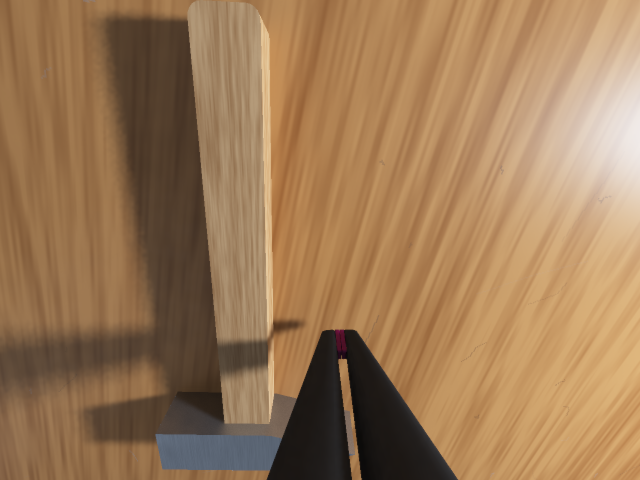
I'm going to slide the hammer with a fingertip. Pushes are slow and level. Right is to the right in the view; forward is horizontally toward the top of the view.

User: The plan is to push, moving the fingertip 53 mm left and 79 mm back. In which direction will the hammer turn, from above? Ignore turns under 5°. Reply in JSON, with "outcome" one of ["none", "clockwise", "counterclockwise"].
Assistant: {"outcome": "clockwise"}

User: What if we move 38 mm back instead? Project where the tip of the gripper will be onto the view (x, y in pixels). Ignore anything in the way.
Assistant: (337, 397)
